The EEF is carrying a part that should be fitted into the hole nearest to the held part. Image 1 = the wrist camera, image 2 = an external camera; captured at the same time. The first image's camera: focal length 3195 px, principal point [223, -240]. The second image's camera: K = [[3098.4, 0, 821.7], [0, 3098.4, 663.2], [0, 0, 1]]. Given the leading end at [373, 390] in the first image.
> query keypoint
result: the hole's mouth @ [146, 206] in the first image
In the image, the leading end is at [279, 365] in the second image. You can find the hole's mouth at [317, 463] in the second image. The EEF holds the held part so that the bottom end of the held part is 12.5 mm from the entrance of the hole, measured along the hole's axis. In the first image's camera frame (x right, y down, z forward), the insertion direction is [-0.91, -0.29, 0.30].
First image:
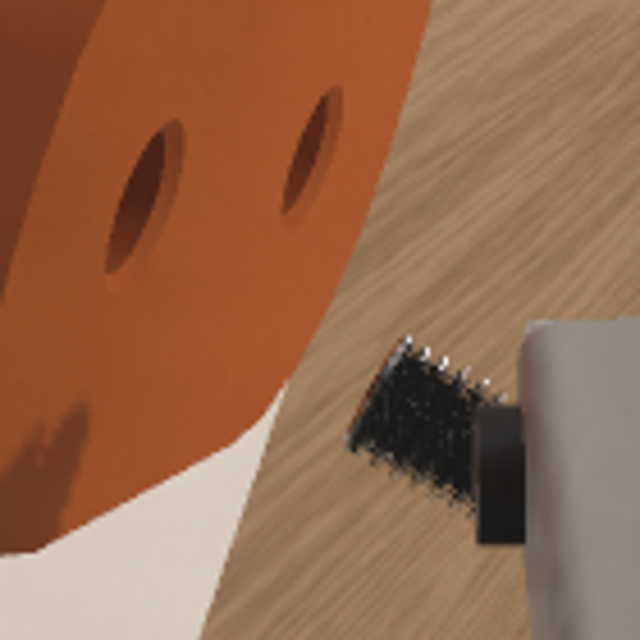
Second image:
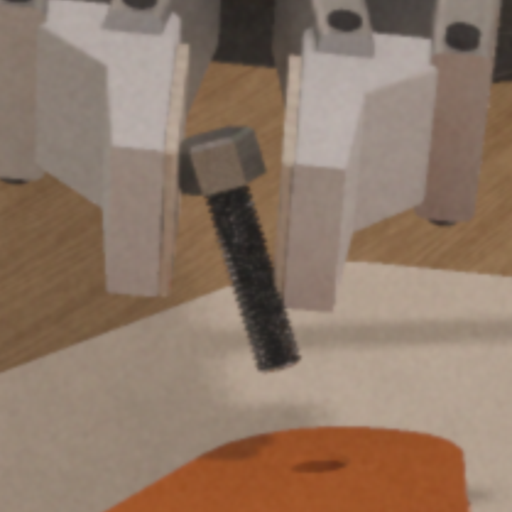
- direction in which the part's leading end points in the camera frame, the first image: [-0.86, -0.46, 0.21]
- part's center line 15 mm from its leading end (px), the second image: [245, 251]
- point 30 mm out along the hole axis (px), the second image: [297, 230]
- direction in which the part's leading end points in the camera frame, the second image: [0.22, 0.90, 0.36]
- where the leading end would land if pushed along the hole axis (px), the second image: [288, 460]
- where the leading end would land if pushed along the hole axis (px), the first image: [119, 293]
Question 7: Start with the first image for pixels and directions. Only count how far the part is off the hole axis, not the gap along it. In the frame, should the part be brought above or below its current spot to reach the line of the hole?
Above
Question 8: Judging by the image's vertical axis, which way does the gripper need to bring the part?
Up
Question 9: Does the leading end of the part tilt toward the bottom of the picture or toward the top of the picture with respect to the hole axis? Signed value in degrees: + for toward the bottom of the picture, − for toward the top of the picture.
-9.3
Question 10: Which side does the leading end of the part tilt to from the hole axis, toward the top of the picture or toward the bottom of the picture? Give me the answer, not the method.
up
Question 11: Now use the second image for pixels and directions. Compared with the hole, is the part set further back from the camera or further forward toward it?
Further back
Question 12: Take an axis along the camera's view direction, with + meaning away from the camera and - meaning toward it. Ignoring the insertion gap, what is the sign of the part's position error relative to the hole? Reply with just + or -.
+
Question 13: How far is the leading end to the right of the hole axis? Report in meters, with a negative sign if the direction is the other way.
-0.0036
